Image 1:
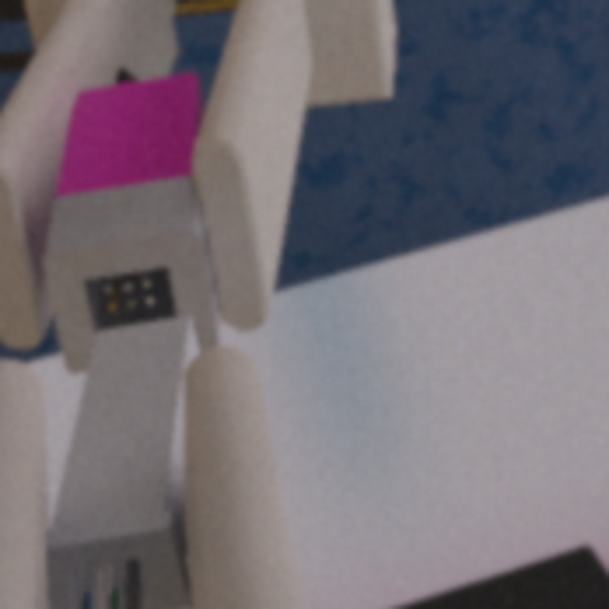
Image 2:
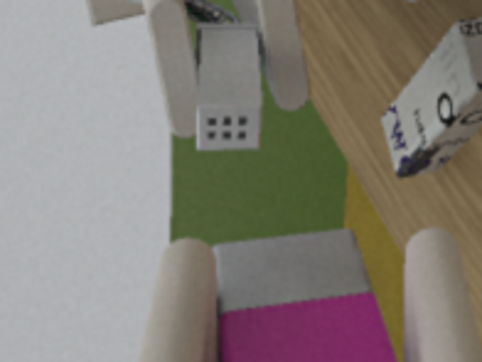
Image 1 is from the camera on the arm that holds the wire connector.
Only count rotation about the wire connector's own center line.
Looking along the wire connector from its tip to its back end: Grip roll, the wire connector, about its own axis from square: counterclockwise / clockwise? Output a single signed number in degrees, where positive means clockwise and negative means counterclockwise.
12
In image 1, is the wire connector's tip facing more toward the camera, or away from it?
Away
